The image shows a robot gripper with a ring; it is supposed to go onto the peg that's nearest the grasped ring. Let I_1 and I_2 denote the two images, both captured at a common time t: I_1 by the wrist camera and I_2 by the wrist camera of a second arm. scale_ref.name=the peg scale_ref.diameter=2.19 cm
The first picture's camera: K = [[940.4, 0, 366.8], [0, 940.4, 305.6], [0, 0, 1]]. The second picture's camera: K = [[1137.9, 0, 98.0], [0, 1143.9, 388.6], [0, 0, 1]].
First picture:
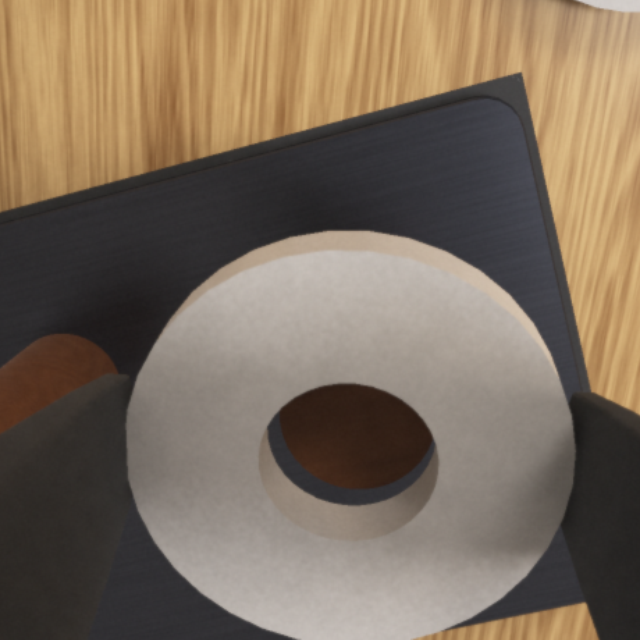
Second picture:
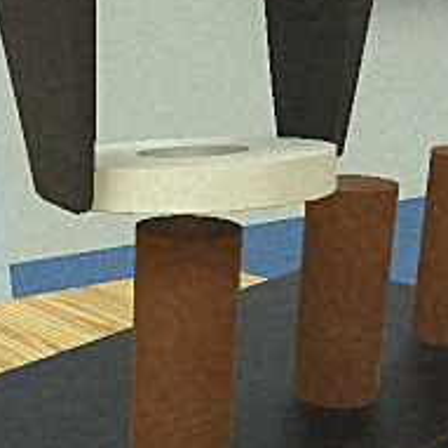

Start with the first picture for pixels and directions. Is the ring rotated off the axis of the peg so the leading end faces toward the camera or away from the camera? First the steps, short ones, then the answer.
If it were straight, the ring would be seen about 24° from end-on
It's seen about 29° from end-on
Its tail end leans 29 - 24 = 5° away from the camera, so its leading end points toward the camera
=> Toward
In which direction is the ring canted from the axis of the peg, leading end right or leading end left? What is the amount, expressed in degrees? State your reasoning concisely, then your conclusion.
Leading end at [351, 432]
10 mm back along its center line: [347, 472]
If it were straight, that would be at [346, 466]
The difference has a component of 2.0 px right
At about 8.2 px/mm, that's 2.0 / 8.2 = 0.2 mm
Its tail end leans asin(0.2 / 10) = 1° that way, so its leading end points left
=> 1° left
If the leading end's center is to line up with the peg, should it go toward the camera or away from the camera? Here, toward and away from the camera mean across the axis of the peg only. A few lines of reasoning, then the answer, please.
The first picture: leading end at [351, 432], peg at [357, 417]
The second picture: leading end at [194, 192], peg at [189, 226]
Let g be the gap along the axis, d the offset away from the first picture's camera, and s the offset to the right in the first picture
s ≈ -0.5 mm
In the first picture it looks 2.1 mm out along the axis: 0.39 g + 0.92 d = 2.1
In the second picture it looks 6.8 mm out along the axis: 0.97 g + 0.2 d - 0.11 s = 6.8
Solving: g = 7.1 mm, d = -0.7 mm
=> Away
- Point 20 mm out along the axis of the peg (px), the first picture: [348, 482]
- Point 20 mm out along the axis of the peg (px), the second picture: [192, 126]
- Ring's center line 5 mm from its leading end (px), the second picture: [193, 167]
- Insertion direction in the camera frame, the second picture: [-0.01, 0.93, 0.36]
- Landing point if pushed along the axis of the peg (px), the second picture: [192, 227]
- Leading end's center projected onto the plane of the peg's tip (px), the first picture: [355, 412]
